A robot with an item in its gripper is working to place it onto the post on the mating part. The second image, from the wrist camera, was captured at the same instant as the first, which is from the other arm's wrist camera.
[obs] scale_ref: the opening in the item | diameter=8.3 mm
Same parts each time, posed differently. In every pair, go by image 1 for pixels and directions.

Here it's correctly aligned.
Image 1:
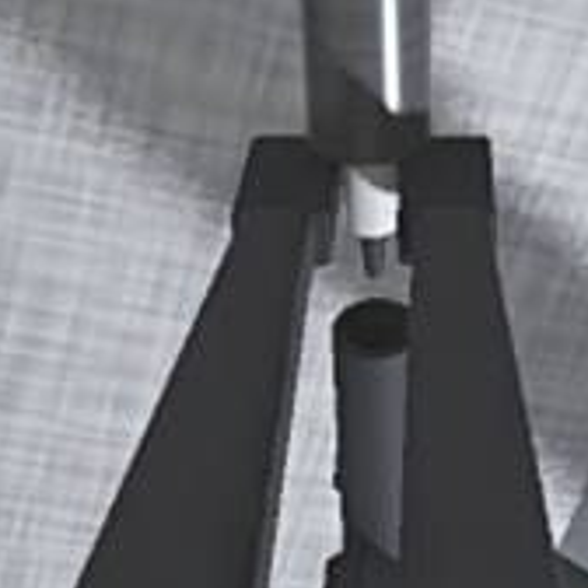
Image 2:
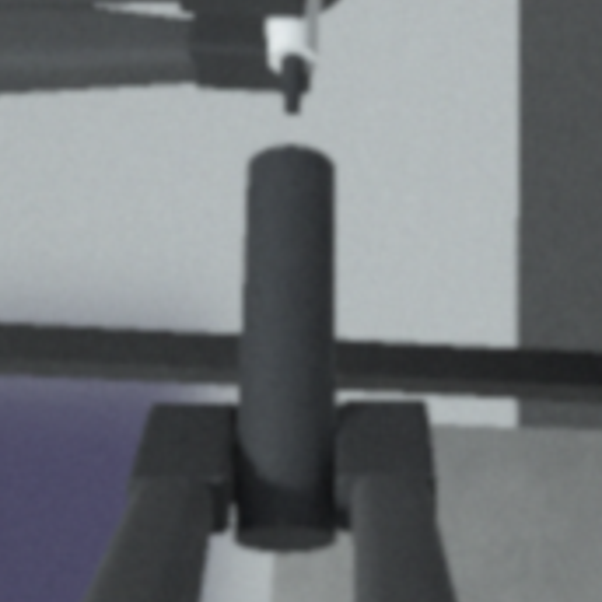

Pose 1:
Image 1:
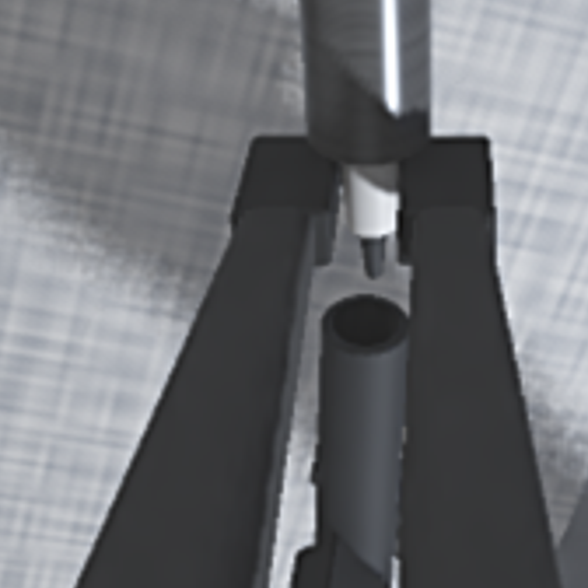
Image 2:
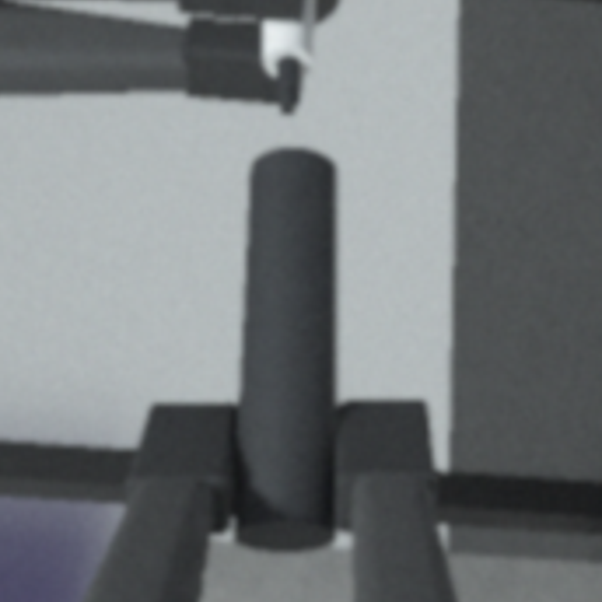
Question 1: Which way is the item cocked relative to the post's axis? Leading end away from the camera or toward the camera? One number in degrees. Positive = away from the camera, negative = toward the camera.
0.2

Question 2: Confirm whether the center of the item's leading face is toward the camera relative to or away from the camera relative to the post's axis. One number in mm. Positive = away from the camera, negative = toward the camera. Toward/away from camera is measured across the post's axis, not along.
1.0

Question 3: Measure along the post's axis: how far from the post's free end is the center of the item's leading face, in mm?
8.4 mm

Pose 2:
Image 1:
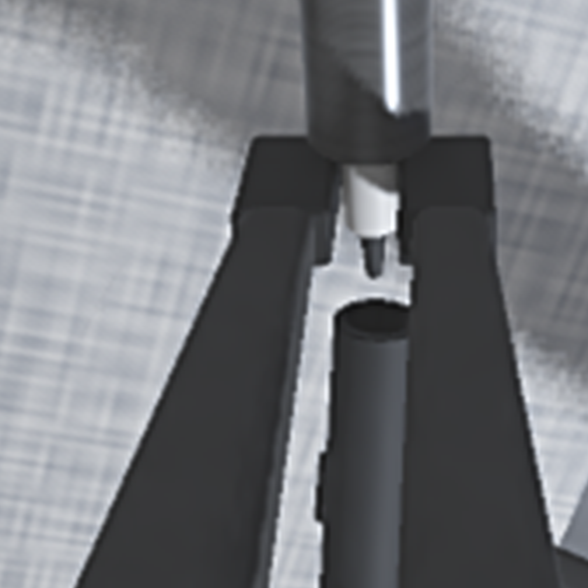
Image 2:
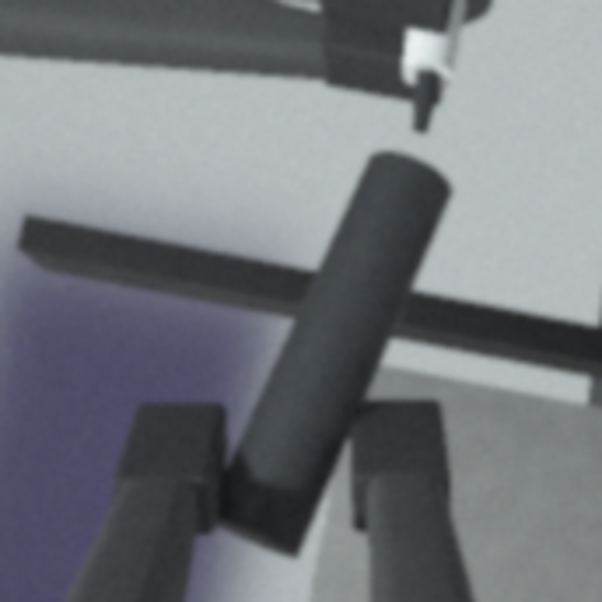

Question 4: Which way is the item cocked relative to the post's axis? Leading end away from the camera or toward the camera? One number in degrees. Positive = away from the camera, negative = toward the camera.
14.3

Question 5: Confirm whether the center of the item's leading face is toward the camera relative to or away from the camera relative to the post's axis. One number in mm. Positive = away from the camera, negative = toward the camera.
-0.3

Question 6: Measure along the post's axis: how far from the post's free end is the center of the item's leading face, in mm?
6.5 mm

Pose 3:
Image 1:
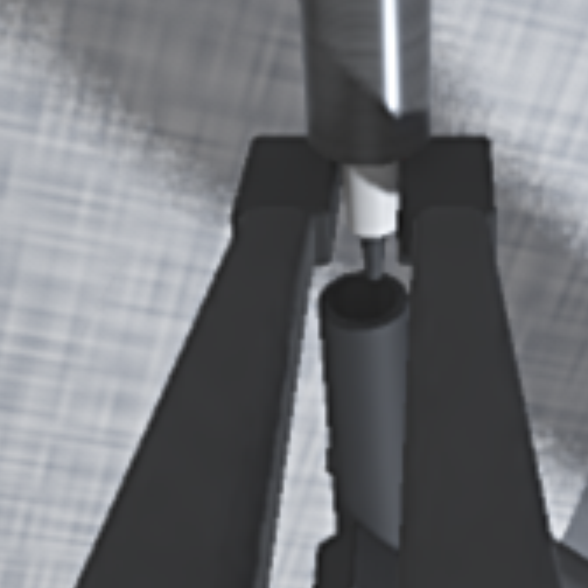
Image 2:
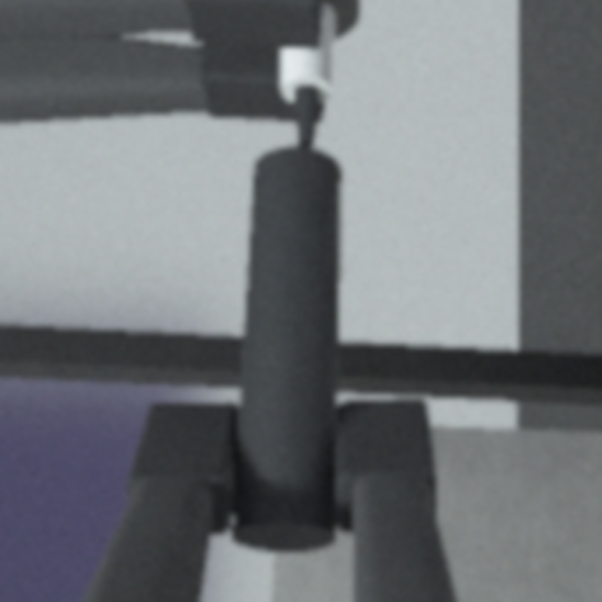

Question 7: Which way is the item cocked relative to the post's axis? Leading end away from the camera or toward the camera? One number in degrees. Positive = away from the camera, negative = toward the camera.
1.3

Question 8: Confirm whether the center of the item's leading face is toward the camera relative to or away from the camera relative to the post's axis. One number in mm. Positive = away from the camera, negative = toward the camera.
-1.0

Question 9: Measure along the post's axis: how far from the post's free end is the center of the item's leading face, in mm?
2.8 mm

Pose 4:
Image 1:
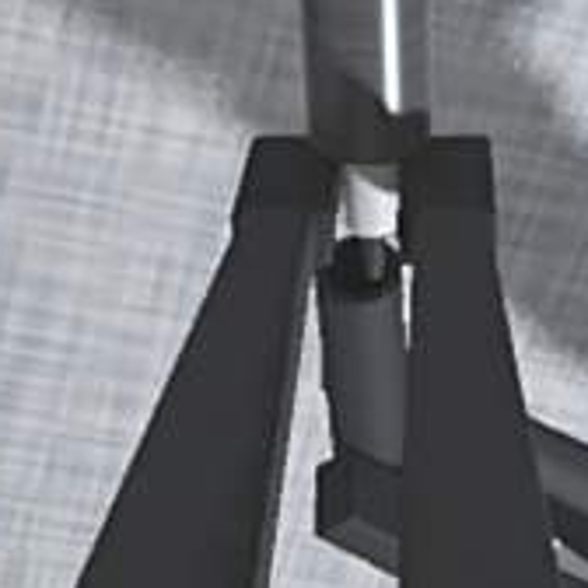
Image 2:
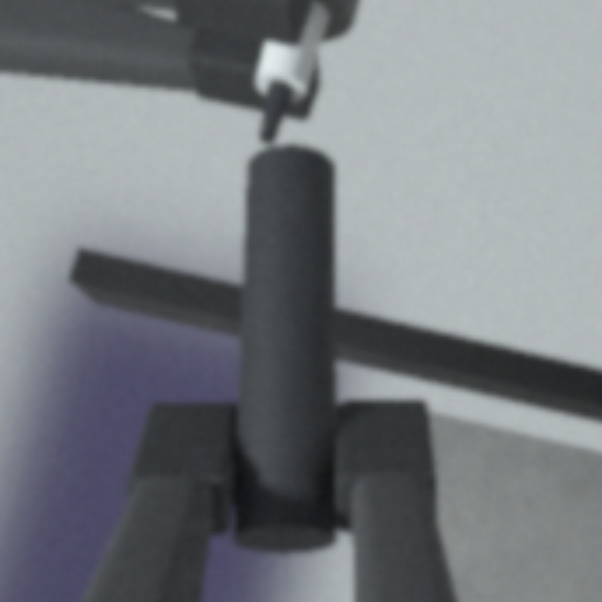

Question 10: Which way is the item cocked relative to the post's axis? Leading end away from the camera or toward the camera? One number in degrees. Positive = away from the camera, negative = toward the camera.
-11.9

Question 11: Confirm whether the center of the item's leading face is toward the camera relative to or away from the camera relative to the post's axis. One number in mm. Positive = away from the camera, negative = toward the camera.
3.5

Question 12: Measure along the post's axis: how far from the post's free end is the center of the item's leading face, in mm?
1.9 mm
